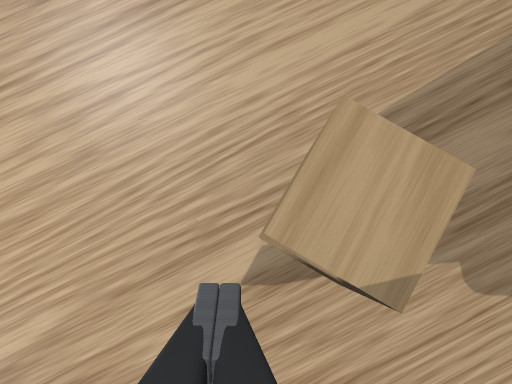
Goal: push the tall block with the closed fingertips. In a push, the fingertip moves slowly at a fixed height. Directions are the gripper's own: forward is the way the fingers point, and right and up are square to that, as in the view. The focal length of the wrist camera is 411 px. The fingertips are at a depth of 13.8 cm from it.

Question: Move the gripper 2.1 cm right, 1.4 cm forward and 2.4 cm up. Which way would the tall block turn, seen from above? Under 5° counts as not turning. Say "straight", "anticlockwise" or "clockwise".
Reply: clockwise
